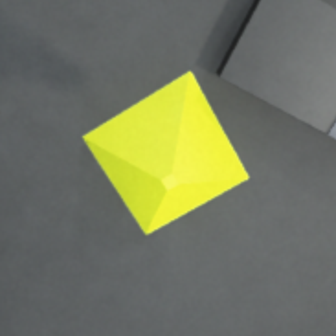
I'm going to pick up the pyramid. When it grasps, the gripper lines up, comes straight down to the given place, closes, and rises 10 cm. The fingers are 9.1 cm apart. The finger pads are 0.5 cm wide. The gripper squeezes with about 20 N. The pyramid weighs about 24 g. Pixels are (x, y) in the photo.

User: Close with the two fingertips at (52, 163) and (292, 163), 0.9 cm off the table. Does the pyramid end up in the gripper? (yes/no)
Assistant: no
